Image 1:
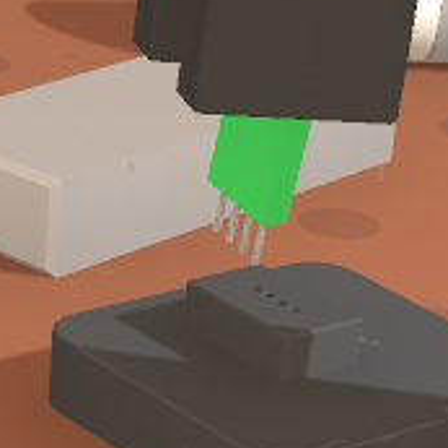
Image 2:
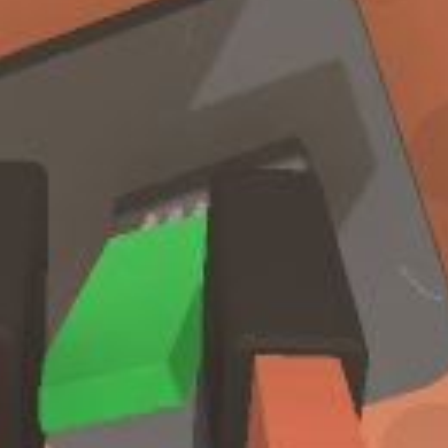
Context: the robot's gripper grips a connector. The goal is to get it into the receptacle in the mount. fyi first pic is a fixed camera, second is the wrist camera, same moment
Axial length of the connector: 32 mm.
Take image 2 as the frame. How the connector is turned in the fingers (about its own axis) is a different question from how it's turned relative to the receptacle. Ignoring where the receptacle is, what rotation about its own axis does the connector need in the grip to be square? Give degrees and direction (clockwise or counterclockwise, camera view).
23.8° clockwise
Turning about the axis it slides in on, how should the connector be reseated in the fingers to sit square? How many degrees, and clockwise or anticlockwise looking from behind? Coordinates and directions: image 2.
23.8 degrees clockwise
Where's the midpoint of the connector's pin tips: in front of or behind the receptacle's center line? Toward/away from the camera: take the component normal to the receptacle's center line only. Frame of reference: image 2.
in front
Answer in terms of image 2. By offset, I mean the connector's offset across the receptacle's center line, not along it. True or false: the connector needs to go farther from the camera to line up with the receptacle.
True
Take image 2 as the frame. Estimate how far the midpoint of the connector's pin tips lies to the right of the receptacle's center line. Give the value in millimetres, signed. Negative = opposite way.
-3.3
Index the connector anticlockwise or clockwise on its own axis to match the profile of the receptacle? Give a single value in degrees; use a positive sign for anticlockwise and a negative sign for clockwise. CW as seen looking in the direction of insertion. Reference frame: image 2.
-0.3
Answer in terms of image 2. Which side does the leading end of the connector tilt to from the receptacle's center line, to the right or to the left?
right
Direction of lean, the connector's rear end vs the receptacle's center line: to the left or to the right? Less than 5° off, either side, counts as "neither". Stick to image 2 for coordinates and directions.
left
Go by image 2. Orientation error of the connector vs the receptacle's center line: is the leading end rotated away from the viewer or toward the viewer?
toward
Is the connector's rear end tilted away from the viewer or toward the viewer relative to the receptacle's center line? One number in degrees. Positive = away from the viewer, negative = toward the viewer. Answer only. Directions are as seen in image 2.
+3.2
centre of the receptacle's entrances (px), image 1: (274, 298)
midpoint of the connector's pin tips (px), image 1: (235, 245)
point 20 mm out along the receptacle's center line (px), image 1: (289, 143)
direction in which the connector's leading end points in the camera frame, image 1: [-0.21, 0.76, 0.61]
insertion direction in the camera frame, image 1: [-0.09, 0.87, 0.49]
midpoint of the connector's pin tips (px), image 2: (190, 209)
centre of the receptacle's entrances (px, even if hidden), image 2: (226, 243)
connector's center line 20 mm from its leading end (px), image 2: (140, 317)
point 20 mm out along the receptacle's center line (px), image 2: (233, 336)
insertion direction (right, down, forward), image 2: [0.06, -0.39, 0.92]
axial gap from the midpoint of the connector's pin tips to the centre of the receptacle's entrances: 8.7 mm
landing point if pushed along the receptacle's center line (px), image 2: (189, 175)
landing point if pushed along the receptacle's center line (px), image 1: (229, 313)
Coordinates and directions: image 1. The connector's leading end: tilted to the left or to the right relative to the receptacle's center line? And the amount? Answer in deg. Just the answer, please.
7.6° left
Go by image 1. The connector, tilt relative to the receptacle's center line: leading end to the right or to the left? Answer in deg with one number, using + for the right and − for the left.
-7.6
